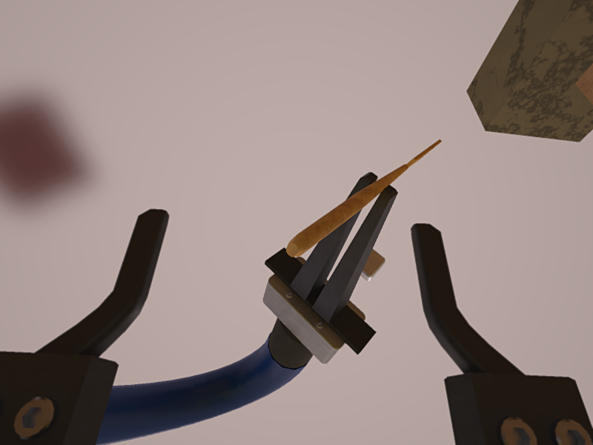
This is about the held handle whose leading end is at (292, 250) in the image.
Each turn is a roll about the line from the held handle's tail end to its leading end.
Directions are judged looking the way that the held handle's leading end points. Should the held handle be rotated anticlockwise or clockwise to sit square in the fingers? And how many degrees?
clockwise, 17°
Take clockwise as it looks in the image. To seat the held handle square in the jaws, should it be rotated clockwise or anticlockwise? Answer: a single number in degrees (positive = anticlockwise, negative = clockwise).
17
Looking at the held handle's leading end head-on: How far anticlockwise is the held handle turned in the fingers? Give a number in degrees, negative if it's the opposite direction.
-17
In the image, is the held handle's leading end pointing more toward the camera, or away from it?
toward
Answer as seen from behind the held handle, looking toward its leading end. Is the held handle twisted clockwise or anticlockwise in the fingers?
anticlockwise
